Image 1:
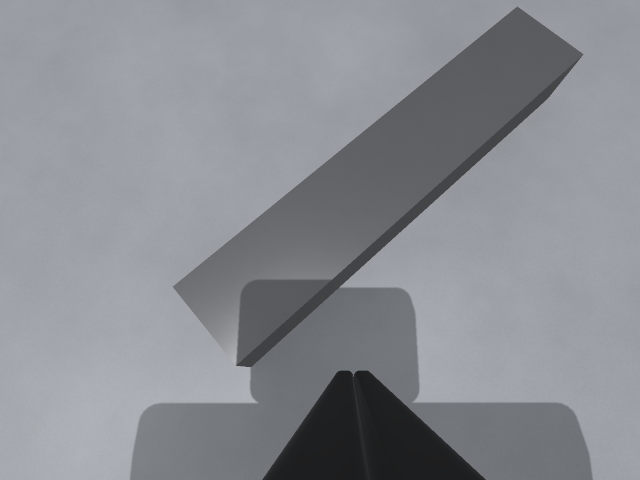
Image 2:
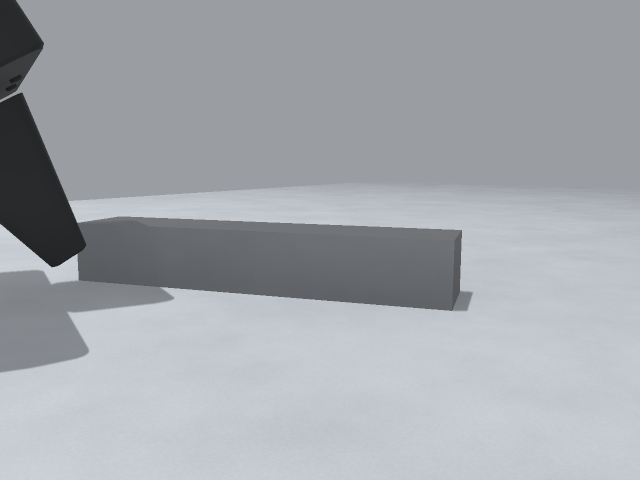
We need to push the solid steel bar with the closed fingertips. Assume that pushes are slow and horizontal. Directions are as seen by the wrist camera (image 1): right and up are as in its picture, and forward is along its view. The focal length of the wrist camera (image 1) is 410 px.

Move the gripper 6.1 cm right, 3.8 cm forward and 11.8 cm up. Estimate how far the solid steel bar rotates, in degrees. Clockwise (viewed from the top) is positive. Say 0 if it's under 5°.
-11

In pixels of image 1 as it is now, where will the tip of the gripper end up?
(485, 90)

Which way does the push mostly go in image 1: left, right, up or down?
up

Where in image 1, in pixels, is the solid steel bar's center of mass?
(391, 177)
